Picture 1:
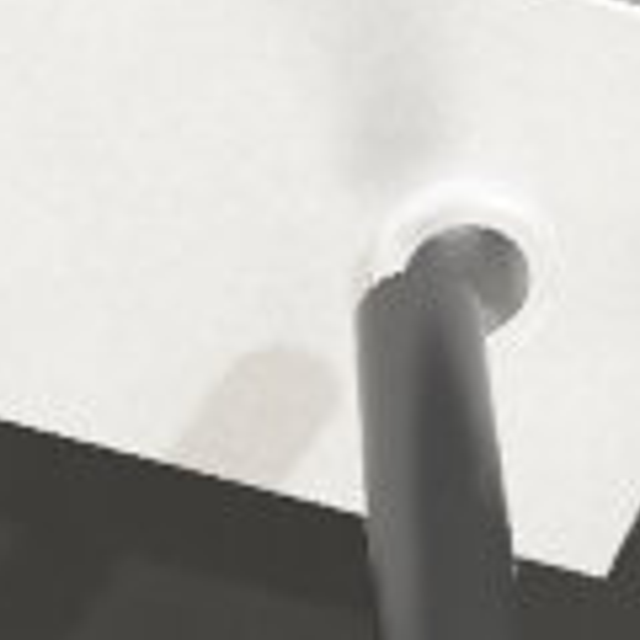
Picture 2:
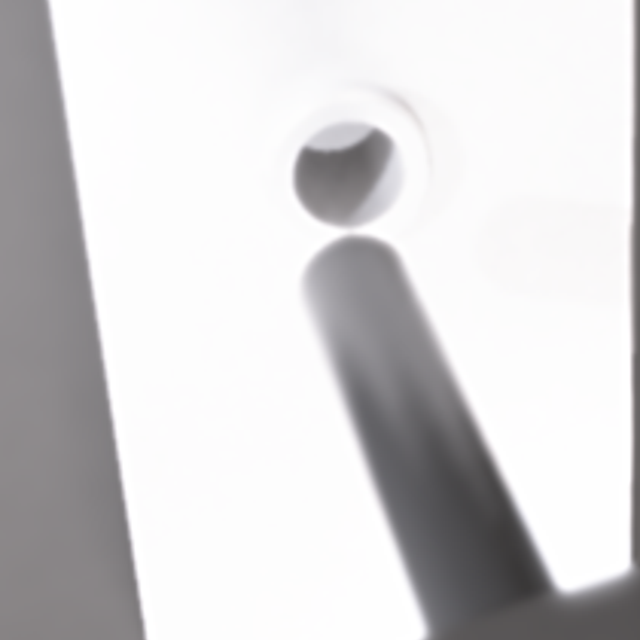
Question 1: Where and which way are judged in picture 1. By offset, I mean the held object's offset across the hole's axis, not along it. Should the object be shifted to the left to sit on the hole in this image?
No
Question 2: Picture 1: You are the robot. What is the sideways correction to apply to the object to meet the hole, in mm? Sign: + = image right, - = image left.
+3.2 mm
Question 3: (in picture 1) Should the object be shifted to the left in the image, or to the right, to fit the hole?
It should be shifted to the right.
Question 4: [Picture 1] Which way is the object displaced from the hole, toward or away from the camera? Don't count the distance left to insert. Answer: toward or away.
toward
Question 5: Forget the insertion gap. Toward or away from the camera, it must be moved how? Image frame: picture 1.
Away from the camera
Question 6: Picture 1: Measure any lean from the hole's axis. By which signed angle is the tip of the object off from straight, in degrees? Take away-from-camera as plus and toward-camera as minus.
-5°
